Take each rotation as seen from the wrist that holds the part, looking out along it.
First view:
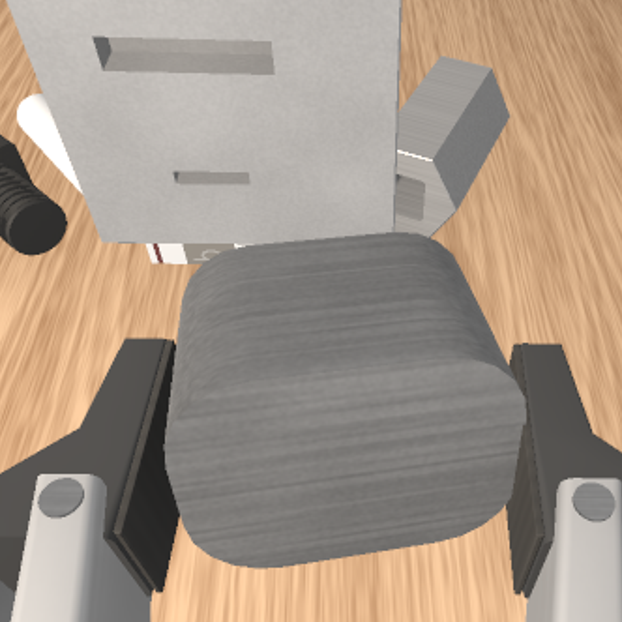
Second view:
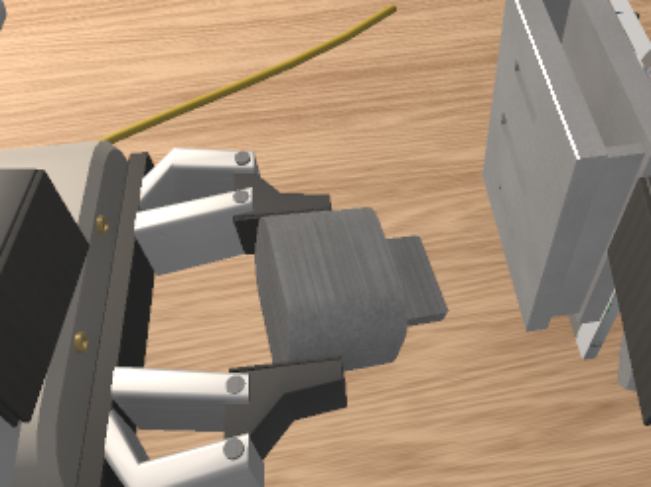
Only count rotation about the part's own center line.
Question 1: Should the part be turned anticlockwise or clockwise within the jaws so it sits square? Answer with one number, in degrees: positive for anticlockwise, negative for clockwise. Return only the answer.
-2

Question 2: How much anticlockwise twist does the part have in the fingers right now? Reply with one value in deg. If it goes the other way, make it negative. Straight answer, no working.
2
